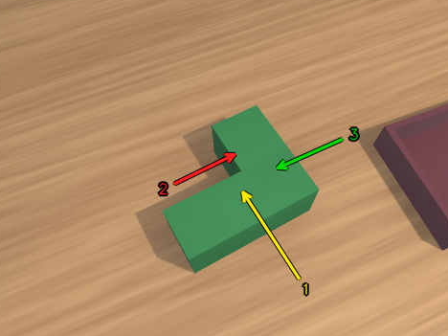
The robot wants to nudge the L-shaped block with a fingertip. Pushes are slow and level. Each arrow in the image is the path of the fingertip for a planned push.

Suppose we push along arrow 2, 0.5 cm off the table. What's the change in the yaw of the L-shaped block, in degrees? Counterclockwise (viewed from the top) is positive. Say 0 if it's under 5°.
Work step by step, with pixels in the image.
The push goes from [175, 183] to [234, 154].
In the image, it goes mostly right.
The center of mass is at [243, 190]. Projected to the push's height, it's at [243, 197].
The push's line passes above the center of mass.
Pushing right, above the center of mass, turns it clockwise.
Answer: -28
